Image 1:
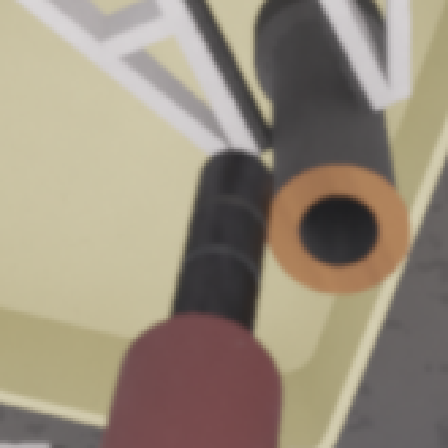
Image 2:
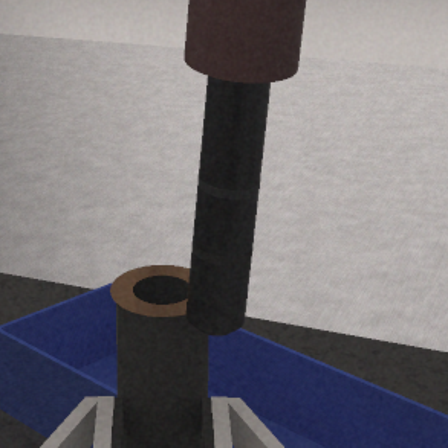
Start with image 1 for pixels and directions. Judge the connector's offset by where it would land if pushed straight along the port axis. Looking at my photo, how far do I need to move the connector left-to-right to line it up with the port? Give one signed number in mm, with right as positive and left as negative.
+8 mm
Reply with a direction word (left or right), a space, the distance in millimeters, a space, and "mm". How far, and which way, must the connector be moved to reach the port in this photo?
right 8 mm
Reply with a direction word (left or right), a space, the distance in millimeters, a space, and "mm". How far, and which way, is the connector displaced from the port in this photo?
left 8 mm
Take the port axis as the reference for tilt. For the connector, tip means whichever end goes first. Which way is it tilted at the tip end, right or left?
right
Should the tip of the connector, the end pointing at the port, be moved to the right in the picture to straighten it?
No
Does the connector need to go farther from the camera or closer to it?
Farther from the camera, by 5 mm.
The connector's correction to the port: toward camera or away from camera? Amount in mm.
Away from camera, 5 mm.
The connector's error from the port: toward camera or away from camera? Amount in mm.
Toward camera, 5 mm.
